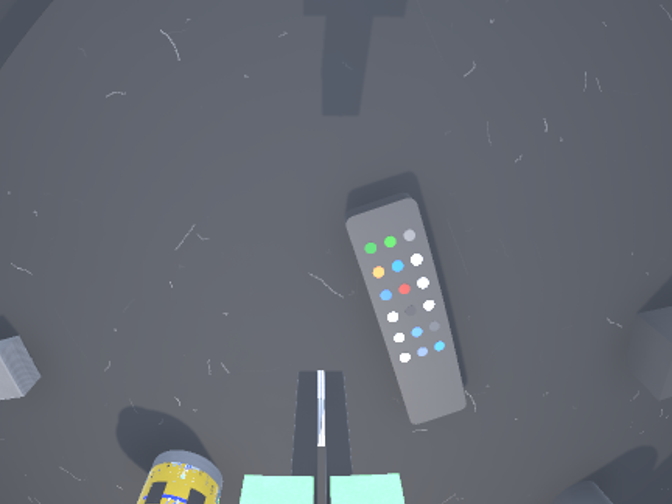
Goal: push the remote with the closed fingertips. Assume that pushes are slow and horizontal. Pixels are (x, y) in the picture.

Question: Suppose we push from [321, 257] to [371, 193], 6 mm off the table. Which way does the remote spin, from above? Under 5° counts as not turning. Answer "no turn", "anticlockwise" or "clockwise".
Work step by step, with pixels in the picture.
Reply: In the picture, it goes mostly up.
The center of mass is at [412, 320].
The push's line passes left of the center of mass.
Pushing up, left of the center of mass, turns it clockwise.
Answer: clockwise
